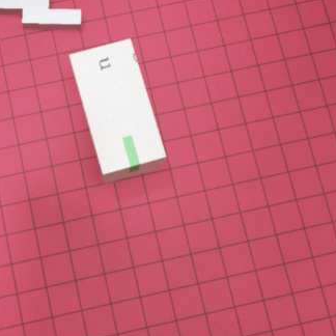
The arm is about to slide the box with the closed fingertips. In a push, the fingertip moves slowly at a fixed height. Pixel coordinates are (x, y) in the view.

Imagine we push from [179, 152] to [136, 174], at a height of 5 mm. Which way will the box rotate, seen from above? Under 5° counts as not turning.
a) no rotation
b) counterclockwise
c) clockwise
c
